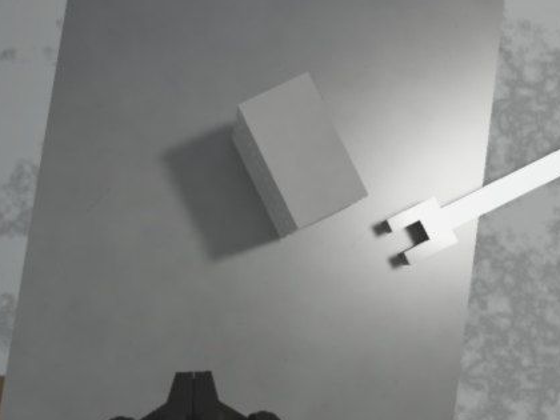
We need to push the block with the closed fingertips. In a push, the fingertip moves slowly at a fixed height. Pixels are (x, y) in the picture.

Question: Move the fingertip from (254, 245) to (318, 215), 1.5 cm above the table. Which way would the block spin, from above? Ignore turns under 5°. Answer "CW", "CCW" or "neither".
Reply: CCW
